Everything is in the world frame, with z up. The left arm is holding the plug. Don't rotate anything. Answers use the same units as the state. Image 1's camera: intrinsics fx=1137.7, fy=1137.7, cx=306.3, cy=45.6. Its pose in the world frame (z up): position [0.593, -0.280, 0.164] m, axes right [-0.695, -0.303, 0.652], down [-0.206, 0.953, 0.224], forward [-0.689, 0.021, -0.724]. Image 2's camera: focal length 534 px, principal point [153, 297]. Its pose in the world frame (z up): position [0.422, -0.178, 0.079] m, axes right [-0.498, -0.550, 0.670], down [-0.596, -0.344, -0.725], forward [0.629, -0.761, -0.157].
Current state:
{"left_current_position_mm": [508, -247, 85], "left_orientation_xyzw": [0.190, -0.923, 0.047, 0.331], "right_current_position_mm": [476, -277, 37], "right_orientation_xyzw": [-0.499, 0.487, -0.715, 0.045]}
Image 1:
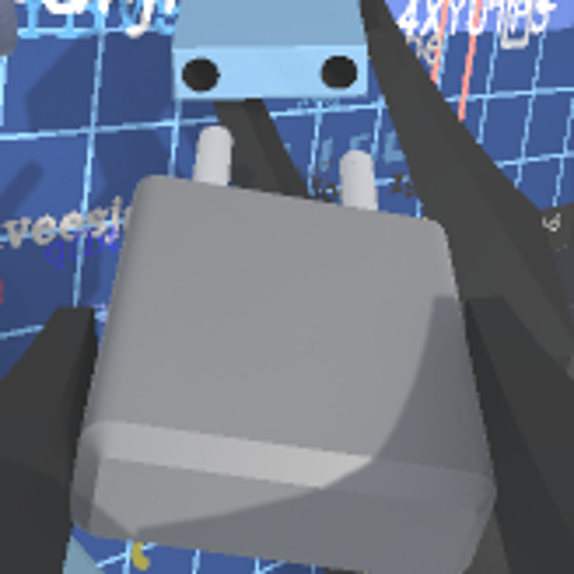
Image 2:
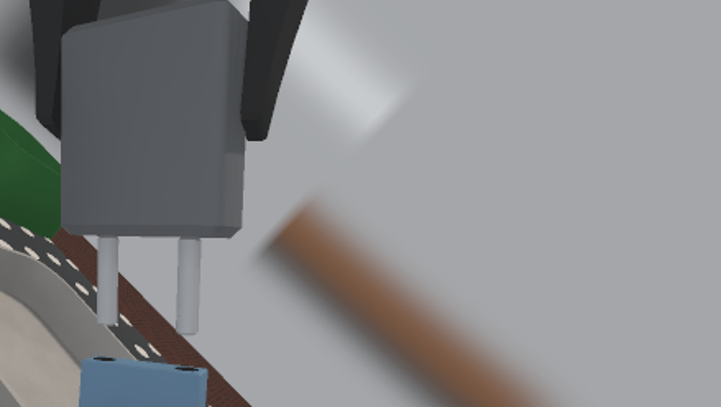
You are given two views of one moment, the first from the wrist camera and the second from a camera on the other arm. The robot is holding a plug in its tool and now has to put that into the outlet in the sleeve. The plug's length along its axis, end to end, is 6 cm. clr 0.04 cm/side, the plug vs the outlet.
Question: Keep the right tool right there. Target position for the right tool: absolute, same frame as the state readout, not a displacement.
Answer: [476, -277, 37]
